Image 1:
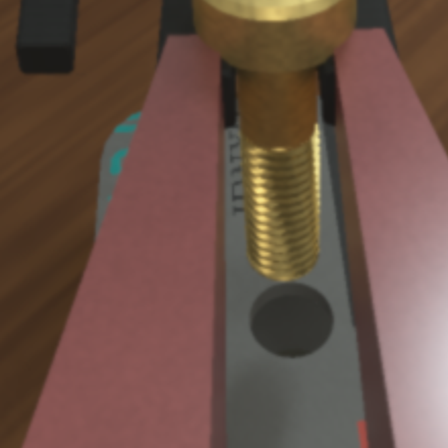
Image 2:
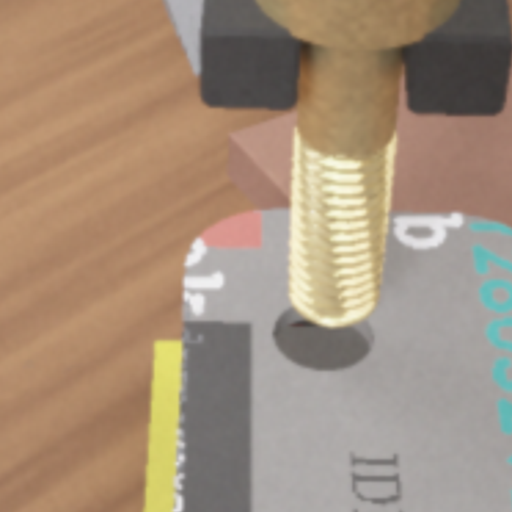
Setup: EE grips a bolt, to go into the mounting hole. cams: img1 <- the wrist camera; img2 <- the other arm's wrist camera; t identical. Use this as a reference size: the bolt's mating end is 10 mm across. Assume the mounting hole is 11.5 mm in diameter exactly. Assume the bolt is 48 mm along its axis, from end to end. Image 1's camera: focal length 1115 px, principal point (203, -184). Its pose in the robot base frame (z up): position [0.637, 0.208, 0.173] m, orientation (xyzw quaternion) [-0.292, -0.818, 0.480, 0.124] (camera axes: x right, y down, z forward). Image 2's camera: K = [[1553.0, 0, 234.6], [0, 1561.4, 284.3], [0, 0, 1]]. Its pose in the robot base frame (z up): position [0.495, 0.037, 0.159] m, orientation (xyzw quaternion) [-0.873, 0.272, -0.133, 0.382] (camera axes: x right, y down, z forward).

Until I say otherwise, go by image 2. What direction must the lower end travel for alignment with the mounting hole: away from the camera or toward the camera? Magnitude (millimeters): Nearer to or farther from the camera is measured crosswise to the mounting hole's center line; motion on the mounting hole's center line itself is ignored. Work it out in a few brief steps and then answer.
Image 2: lower end at (334, 296), mounting hole at (323, 334)
Image 1: lower end at (283, 252), mounting hole at (291, 318)
Let g be the gap along the axis, d the offset away from image 2's camera, and s the offset to the right in image 2
s ≈ 0.8 mm
In image 2 it looks 4.2 mm out along the axis: 0.72 g + 0.69 d = 4.2
In image 1 it looks 8.1 mm out along the axis: 0.57 g - 0.82 d + 0.05 s = 8.1
Solving: g = 9.2 mm, d = -3.5 mm
Answer: 3.5 mm away
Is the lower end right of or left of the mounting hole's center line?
Right
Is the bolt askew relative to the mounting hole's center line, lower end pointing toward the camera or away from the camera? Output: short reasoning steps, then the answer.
Lower end at (334, 296)
30 mm back along its center line: (350, 71)
If it were straight, that would be at (355, 62)
The difference has a component of 8.7 px toward the camera
At about 6.02 px/mm, that's 8.7 / 6.02 = 1.4 mm
Its rear end leans asin(1.4 / 30) = 3° that way, so its lower end points away from the camera
Answer: Away
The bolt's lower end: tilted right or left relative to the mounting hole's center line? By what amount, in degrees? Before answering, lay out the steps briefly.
Lower end at (334, 296)
30 mm back along its center line: (350, 71)
If it were straight, that would be at (355, 62)
The difference has a component of 4.7 px left
At about 10.59 px/mm, that's 4.7 / 10.59 = 0.4 mm
Its rear end leans asin(0.4 / 30) = 1° that way, so its lower end points right
Answer: 1° right
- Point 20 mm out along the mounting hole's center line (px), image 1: (285, 219)
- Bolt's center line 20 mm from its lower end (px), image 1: (279, 141)
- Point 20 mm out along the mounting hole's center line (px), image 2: (335, 197)
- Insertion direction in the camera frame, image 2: [-0.02, 0.74, 0.67]
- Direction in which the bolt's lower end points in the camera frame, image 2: [0.00, 0.71, 0.71]
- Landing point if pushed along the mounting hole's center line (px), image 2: (328, 356)
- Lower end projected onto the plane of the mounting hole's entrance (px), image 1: (285, 296)
